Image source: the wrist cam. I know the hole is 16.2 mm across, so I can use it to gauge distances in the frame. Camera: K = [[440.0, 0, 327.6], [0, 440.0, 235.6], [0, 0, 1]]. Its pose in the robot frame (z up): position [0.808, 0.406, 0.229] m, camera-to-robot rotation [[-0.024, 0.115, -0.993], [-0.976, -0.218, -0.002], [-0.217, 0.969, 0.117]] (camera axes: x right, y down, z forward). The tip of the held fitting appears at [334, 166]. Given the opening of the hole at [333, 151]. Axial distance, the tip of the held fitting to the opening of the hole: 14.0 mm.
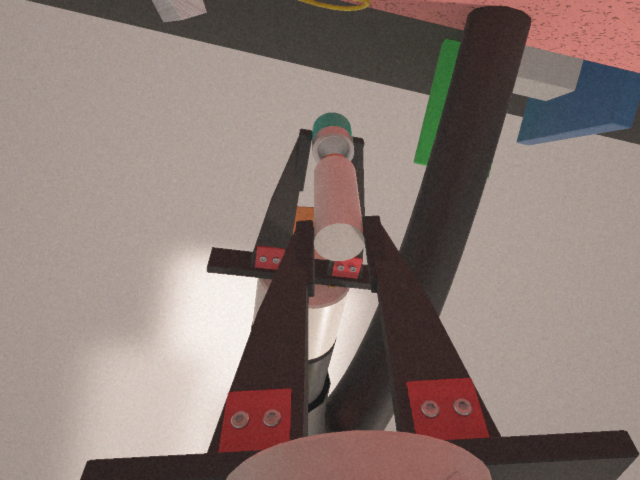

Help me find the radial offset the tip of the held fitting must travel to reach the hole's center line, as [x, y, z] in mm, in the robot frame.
[0.0, 0.0, 0.0]

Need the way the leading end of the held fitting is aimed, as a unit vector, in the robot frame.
[-0.82, 0.17, -0.54]

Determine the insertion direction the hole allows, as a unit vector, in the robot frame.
[-0.82, 0.17, -0.54]
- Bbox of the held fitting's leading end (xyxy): [319, 153, 349, 179]
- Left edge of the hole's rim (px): [317, 153]
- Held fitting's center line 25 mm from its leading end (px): [336, 197]
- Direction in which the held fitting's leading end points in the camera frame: [-0.03, -0.66, 0.75]
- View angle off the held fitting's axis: 32°
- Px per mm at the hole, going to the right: 2.0
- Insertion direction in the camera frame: [-0.03, -0.66, 0.75]
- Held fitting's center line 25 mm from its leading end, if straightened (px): [336, 197]
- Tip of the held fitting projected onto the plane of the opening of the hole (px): [333, 151]
